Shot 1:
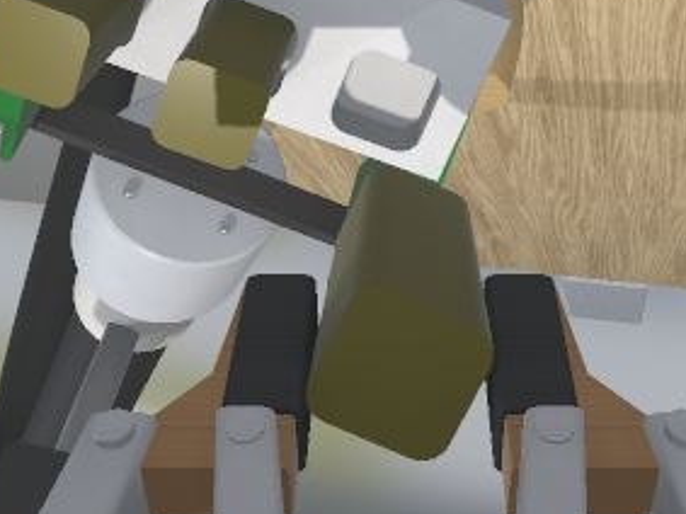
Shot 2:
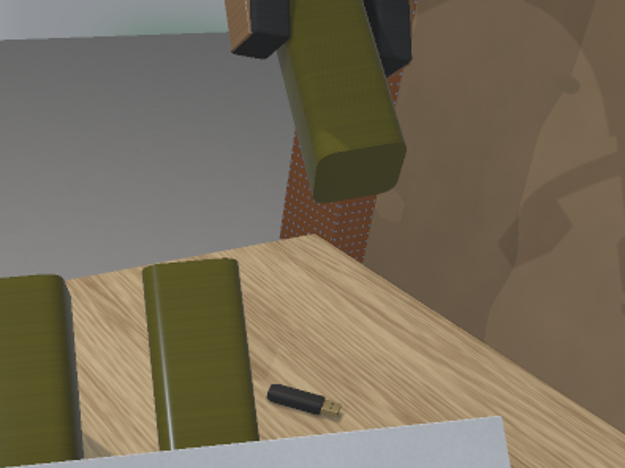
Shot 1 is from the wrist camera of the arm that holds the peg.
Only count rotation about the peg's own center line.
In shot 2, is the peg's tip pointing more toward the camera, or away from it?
Toward

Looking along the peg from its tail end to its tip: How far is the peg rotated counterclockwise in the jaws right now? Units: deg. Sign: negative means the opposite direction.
-25

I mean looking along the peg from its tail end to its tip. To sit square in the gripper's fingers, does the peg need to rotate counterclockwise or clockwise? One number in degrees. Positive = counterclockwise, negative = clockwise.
25

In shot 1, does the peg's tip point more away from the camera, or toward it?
Away
